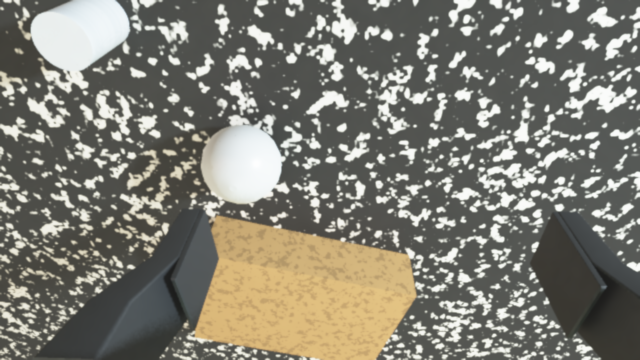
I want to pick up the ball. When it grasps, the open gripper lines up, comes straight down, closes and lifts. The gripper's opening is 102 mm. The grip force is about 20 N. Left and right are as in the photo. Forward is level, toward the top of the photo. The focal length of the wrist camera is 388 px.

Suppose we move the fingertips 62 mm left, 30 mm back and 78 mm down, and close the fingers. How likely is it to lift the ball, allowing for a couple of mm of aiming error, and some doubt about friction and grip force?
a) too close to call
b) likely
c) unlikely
b

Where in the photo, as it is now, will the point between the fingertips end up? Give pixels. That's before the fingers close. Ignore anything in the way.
[240, 167]

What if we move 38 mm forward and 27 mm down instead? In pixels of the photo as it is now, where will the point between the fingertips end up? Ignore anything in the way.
[377, 86]

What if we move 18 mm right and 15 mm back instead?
[424, 270]

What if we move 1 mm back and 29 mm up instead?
[379, 320]

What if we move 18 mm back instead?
[368, 274]

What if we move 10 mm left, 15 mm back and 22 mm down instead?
[339, 221]

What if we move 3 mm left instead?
[364, 236]

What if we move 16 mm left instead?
[321, 234]
